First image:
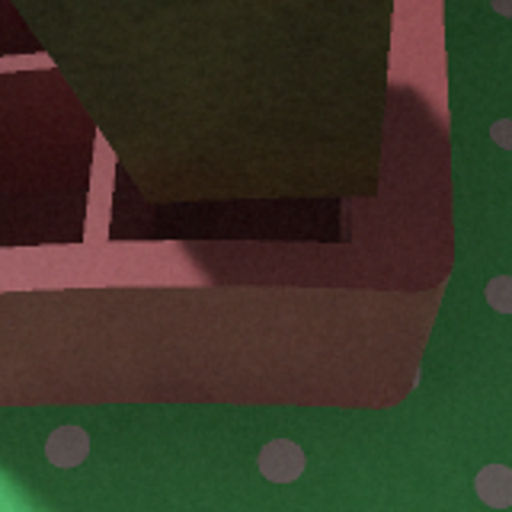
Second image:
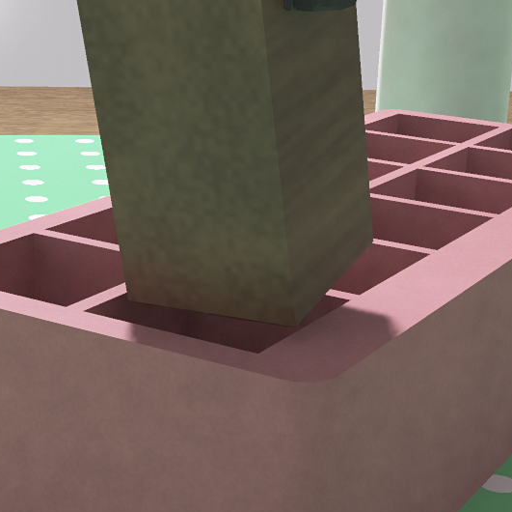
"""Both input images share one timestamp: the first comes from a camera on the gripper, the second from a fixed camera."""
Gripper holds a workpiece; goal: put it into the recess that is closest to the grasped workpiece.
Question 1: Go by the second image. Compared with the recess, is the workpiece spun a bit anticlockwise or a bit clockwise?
anticlockwise
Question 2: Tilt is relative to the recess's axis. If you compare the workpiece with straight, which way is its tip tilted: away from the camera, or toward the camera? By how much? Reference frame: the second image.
Away from the camera, 10.1 degrees
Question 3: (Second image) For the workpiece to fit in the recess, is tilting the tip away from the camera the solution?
No
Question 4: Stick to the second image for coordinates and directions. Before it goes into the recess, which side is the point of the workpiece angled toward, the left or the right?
It's angled toward the right.
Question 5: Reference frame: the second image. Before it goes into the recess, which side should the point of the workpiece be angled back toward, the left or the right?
It should be angled back toward the left.
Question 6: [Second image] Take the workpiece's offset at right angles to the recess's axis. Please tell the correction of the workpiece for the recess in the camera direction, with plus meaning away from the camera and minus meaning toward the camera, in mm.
-1.8 mm
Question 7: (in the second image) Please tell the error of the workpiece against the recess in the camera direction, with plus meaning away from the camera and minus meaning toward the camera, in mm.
+1.8 mm
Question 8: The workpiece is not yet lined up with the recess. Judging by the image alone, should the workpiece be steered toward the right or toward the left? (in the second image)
Toward the left
